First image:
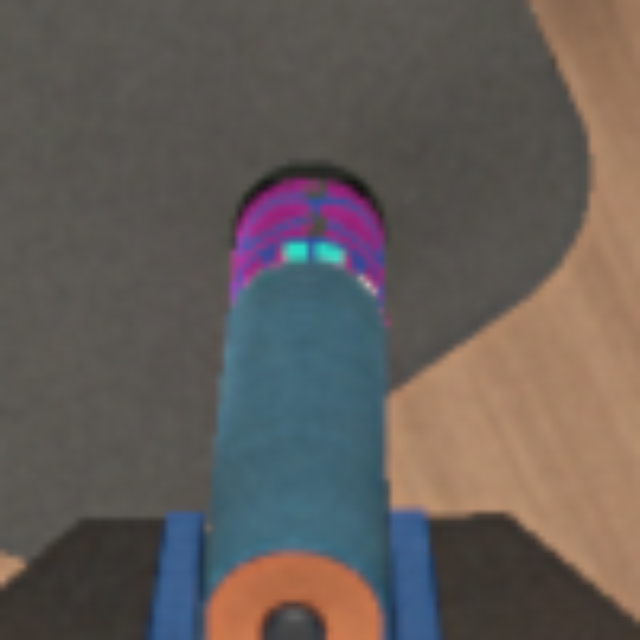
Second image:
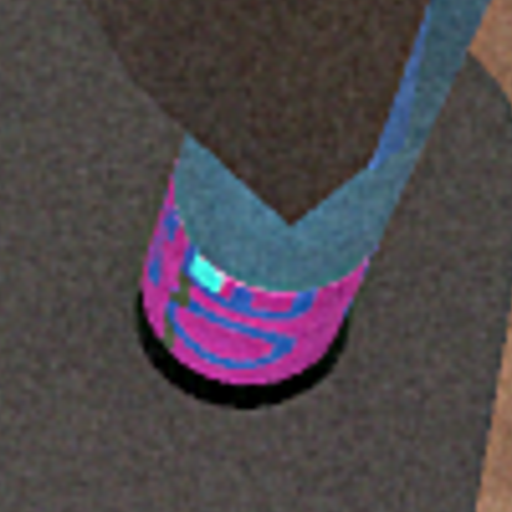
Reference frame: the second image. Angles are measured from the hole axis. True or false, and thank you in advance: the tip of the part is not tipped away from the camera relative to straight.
False

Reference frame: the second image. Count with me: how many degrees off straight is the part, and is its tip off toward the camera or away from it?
8 degrees, away from the camera.

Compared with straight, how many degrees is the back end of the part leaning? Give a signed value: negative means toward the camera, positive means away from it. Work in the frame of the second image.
-8°

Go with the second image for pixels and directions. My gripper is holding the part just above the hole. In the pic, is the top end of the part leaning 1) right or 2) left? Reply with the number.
1

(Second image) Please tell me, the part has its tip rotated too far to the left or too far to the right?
Too far to the left.
